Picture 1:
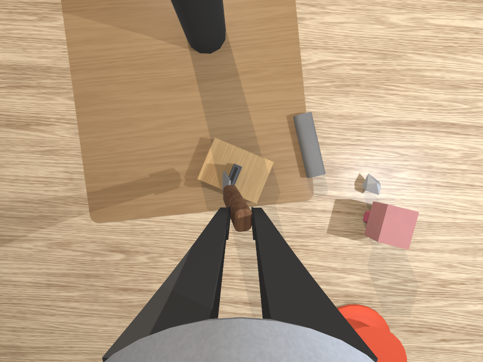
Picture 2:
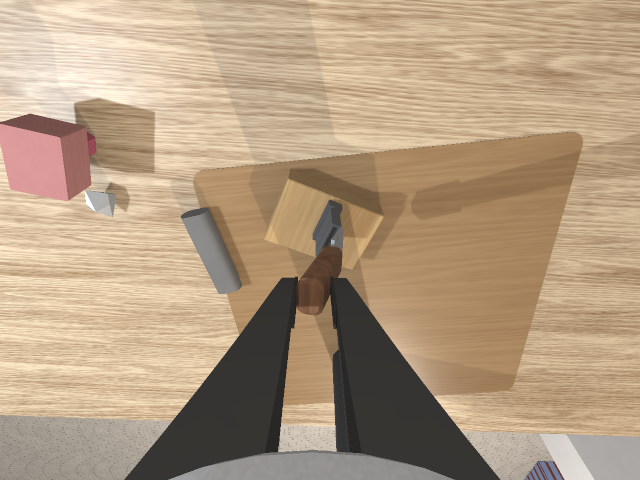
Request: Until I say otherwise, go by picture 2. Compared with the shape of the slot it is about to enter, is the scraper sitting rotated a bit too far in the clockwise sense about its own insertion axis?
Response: No
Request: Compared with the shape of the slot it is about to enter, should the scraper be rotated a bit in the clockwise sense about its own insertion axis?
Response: Yes
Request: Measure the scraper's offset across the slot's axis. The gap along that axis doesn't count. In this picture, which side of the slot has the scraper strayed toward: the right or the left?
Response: It has strayed toward the right.
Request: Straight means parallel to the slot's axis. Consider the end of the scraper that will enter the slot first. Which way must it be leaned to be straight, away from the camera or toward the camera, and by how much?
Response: Toward the camera, 17°
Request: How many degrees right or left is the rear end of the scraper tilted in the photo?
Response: 11° left.
